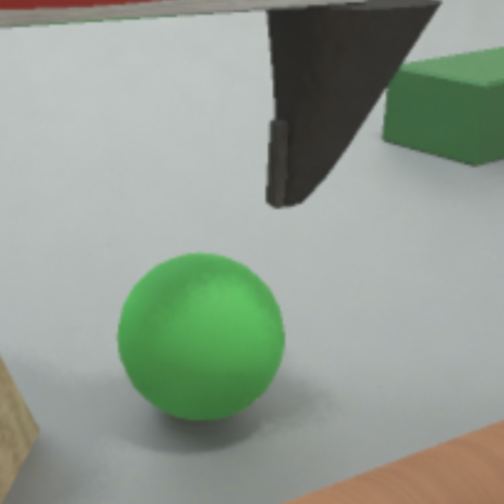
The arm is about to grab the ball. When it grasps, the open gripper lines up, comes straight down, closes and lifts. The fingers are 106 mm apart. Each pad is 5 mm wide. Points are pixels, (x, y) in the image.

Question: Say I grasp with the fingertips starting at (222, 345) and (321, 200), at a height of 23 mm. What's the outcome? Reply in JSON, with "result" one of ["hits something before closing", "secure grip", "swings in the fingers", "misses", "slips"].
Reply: {"result": "hits something before closing"}
